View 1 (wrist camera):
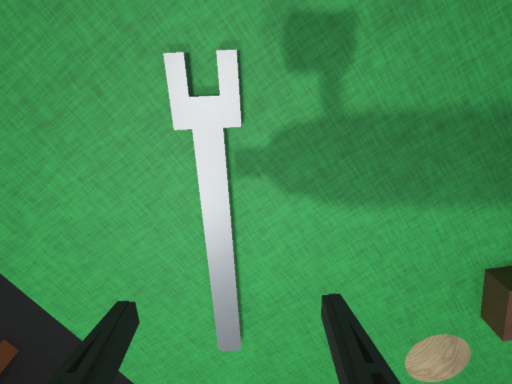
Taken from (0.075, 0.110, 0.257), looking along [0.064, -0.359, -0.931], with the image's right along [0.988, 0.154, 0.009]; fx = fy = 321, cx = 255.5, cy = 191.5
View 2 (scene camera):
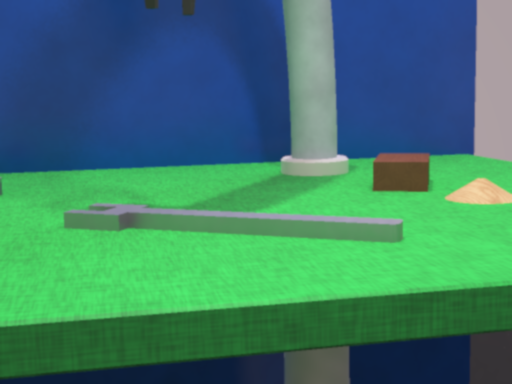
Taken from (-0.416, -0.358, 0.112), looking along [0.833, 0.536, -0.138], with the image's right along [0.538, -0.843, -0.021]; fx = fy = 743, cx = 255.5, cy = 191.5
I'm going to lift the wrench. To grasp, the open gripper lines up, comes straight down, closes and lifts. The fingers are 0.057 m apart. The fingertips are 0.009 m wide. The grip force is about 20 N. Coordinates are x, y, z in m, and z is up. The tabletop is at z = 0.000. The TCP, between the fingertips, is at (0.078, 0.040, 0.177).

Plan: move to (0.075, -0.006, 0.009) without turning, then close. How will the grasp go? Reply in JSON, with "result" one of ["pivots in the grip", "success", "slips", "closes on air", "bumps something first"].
{"result": "success"}
